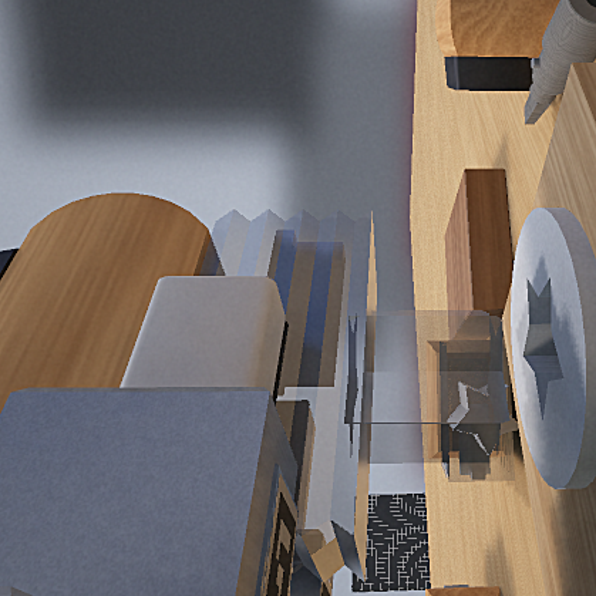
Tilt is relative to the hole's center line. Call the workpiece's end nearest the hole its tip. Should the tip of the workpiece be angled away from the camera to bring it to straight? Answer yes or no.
yes
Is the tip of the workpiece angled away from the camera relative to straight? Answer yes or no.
no
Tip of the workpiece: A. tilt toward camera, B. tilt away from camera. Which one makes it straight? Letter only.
B
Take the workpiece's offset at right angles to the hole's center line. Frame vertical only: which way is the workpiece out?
Toward the bottom
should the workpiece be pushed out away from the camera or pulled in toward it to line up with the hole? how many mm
pushed out away from the camera, 1.7 mm
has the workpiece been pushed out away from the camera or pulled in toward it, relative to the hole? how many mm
pulled in toward the camera, 1.7 mm
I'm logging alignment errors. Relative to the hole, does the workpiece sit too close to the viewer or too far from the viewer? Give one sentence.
It sits too close to the viewer.
